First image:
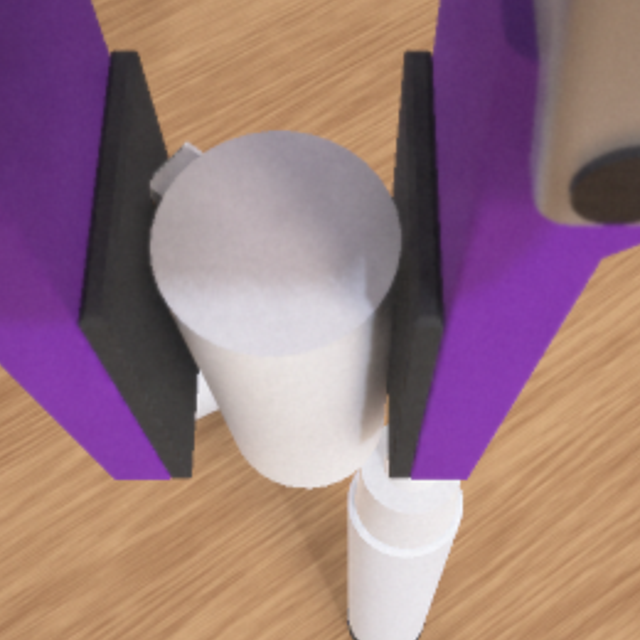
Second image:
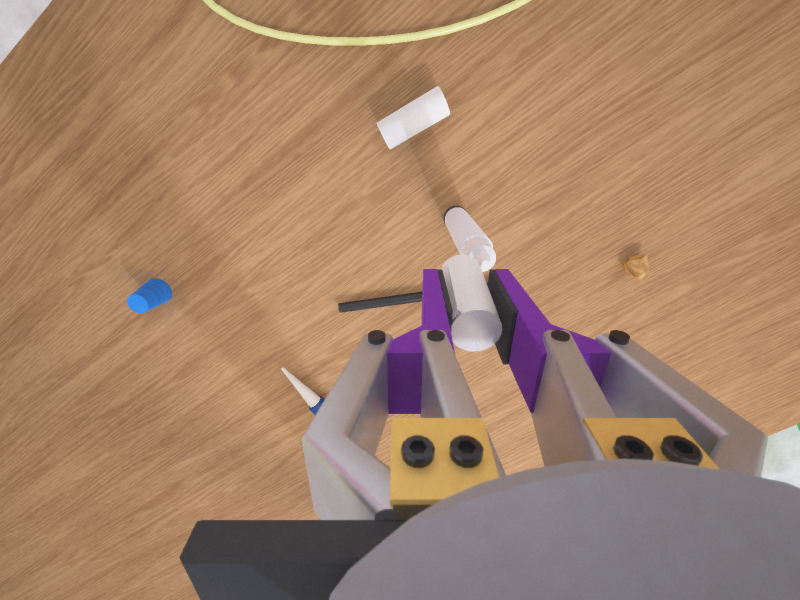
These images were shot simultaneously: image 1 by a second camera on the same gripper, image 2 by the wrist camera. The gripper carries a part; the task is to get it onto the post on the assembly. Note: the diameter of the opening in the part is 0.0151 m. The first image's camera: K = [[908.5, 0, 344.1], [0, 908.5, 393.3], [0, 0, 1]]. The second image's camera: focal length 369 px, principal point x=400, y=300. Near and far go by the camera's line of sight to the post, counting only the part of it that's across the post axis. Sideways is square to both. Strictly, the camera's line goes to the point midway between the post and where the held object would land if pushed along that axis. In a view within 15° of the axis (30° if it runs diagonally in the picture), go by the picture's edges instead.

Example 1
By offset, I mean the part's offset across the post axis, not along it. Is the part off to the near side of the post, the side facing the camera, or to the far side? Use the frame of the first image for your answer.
near

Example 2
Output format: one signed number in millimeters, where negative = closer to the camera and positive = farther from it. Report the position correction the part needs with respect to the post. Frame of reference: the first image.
1

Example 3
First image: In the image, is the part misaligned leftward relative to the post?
Yes

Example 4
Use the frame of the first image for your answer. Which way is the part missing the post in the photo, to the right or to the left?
It's missing it to the left.

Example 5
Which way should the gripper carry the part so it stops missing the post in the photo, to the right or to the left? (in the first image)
It should carry it to the right.

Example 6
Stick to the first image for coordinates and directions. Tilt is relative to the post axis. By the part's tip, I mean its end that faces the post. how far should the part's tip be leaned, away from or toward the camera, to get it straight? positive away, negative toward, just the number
-8°

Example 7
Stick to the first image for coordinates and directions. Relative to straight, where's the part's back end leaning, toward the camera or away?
It's leaning toward the camera.
